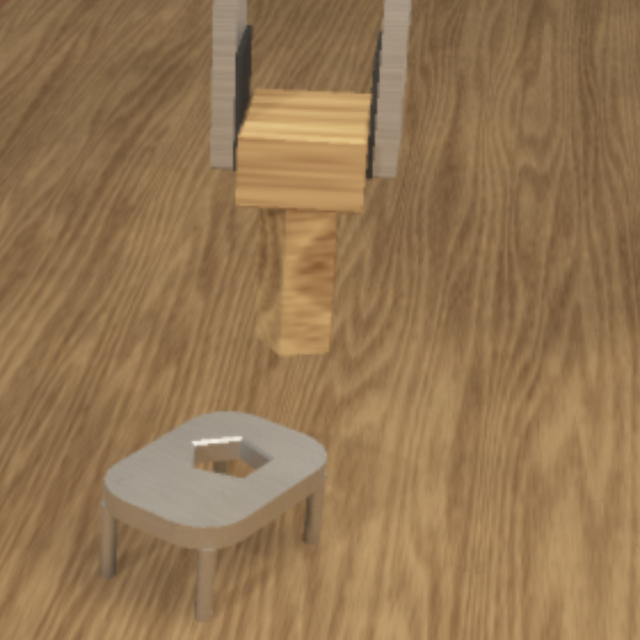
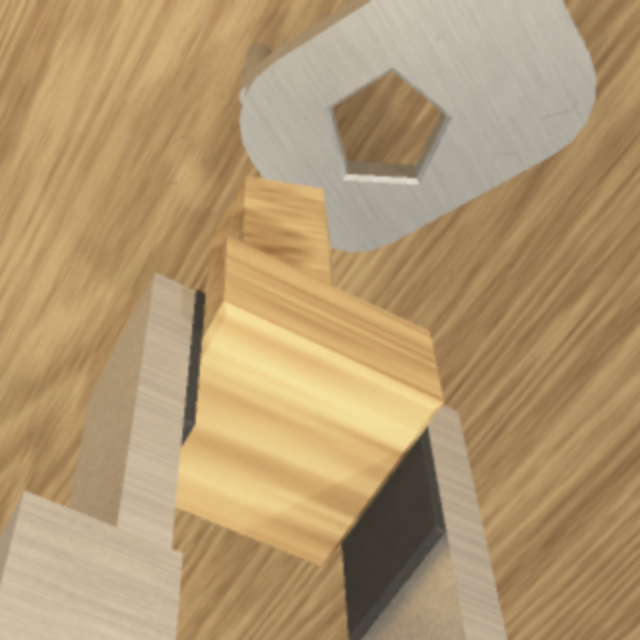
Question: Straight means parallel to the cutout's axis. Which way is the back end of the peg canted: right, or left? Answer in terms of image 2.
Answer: It's canted right.
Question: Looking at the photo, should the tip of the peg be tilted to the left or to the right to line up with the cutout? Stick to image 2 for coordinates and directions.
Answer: To the right.
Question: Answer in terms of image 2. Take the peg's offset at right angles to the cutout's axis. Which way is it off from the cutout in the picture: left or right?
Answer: Left
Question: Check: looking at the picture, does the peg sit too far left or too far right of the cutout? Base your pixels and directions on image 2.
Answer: Too far left
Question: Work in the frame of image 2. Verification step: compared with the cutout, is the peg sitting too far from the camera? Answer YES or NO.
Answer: YES
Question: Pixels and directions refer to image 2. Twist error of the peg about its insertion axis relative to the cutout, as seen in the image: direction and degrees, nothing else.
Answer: counterclockwise 28.5°
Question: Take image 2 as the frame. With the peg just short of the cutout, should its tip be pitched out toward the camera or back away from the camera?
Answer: Out toward the camera
